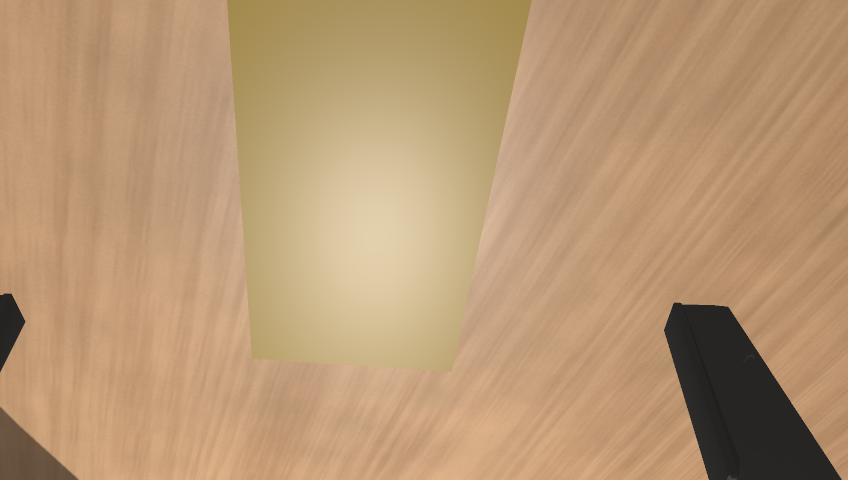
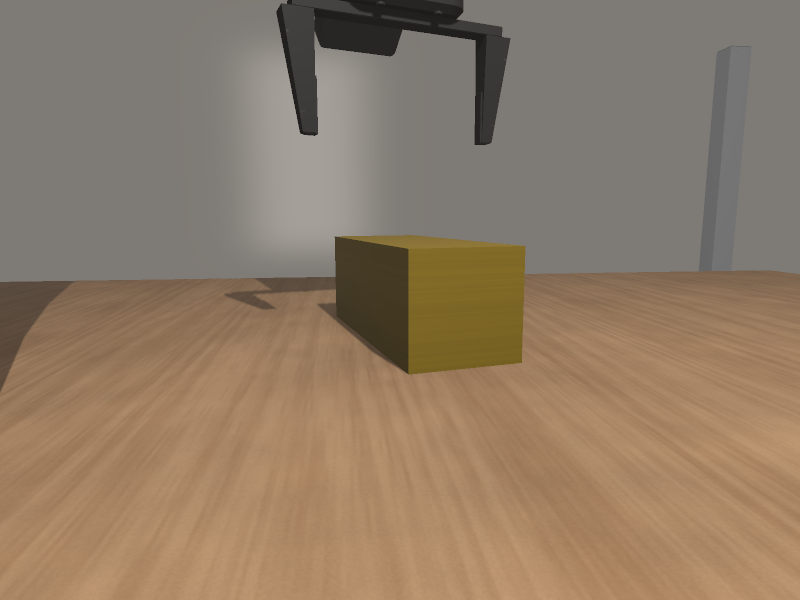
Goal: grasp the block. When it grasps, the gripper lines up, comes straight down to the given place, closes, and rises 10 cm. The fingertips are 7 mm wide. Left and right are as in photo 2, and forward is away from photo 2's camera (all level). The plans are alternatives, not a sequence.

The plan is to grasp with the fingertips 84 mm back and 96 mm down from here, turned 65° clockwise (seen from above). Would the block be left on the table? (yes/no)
yes

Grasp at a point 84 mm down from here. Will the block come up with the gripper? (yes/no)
yes

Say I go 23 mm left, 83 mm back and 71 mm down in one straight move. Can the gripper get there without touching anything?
No

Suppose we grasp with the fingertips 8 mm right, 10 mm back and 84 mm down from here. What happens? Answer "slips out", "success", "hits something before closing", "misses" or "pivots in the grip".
success

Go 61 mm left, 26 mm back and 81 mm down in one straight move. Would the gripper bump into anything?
Yes

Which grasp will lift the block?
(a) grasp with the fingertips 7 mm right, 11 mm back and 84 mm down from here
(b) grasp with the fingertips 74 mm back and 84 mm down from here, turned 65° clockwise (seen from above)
(a)
